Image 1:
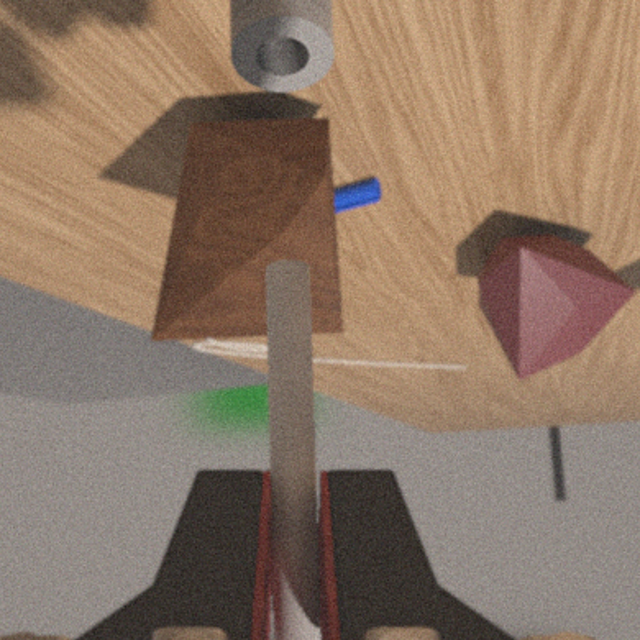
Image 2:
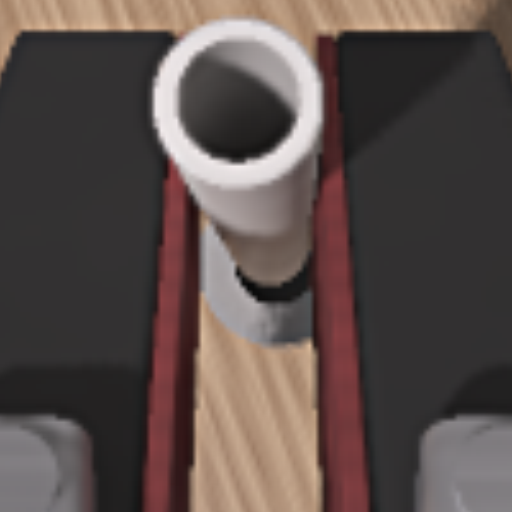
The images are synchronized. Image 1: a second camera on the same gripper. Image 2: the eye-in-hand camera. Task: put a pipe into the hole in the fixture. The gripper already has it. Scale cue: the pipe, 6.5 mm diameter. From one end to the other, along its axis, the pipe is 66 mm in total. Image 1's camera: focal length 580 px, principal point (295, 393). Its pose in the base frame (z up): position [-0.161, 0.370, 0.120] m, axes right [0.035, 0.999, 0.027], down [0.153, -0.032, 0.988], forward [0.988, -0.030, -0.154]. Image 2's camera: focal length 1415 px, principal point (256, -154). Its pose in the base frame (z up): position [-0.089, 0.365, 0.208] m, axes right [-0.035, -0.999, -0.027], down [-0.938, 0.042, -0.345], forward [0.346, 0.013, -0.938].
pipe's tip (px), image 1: (287, 268)
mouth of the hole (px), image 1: (282, 57)
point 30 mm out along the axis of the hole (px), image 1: (287, 236)
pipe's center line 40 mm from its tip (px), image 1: (295, 547)
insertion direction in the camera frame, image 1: [-0.03, -0.99, 0.15]
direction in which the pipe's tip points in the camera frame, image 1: [-0.03, -0.99, 0.15]
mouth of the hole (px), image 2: (275, 262)
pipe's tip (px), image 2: (269, 243)
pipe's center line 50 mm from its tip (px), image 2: (251, 158)
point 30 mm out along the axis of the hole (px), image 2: (270, 238)
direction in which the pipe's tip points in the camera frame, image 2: [0.03, 0.34, 0.94]
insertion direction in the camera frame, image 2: [0.03, 0.34, 0.94]
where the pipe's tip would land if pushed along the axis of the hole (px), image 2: (275, 270)
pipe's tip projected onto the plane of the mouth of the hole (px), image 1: (282, 53)
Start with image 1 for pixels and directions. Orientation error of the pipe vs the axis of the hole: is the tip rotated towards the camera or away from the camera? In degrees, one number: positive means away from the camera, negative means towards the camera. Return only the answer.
0
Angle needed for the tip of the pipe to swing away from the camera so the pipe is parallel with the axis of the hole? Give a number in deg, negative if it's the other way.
0
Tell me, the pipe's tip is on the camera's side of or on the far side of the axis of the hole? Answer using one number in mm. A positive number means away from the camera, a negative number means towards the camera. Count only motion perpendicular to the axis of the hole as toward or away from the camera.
-0.8
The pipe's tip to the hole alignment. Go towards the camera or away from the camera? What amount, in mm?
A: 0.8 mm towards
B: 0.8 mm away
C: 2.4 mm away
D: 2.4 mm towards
B
